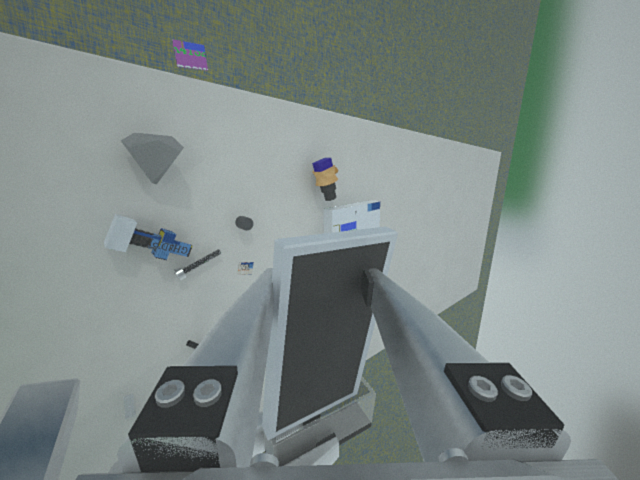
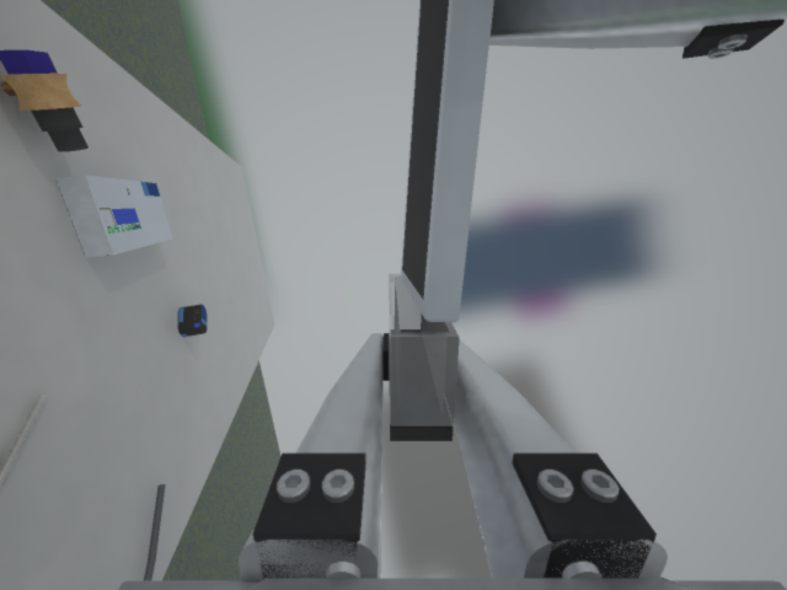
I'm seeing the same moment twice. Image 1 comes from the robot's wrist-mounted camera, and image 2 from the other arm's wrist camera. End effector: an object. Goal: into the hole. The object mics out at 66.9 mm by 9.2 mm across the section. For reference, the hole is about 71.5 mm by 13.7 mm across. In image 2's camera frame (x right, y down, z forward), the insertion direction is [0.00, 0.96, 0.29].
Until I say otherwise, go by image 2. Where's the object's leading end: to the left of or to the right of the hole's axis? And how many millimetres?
2.8 mm right
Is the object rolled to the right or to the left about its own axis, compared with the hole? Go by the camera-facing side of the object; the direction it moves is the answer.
right
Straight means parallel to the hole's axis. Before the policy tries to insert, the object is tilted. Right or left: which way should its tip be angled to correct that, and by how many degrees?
Right, 3 degrees
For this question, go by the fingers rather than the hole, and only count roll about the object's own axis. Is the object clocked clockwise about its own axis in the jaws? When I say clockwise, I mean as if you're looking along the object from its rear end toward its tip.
no
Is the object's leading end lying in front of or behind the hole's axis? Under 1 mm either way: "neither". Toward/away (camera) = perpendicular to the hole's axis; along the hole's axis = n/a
in front
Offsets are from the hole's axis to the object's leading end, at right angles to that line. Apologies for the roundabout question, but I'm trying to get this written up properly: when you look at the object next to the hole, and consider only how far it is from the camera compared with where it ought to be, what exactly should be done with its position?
Move it farther from the camera
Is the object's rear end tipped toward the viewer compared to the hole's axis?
no
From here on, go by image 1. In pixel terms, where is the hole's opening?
(322,404)
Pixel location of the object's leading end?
(313,409)
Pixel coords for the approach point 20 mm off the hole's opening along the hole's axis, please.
(323,382)
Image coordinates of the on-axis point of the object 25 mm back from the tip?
(317,382)
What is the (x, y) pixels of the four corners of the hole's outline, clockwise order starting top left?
(268,419), (358,377), (370,391), (276,439)
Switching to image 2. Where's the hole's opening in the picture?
(414,295)
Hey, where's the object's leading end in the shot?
(421,295)
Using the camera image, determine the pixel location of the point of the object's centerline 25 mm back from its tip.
(427,226)
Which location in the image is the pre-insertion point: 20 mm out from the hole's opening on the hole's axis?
(415,244)
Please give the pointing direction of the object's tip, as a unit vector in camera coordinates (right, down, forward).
[-0.06, 0.97, 0.21]
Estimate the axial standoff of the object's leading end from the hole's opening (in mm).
2.6
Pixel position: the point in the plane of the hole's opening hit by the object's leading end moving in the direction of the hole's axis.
(421,302)
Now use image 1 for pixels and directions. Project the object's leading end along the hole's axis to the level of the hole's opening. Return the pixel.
(313,412)
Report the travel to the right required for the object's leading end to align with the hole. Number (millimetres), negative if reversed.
6.0
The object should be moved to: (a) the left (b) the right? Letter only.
b
